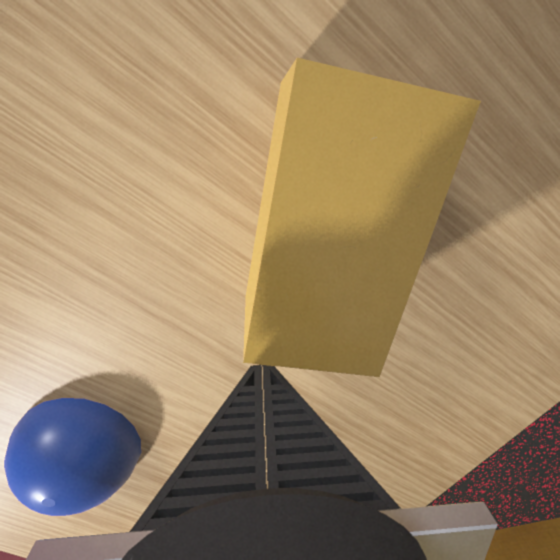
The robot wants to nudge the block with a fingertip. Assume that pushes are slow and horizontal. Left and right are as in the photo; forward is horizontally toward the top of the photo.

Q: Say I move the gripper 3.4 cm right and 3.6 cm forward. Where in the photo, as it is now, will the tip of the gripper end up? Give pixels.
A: (352, 299)

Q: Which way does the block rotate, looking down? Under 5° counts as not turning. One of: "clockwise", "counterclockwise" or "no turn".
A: counterclockwise

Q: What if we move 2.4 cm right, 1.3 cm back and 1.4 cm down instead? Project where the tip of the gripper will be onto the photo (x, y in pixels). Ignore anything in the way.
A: (315, 381)
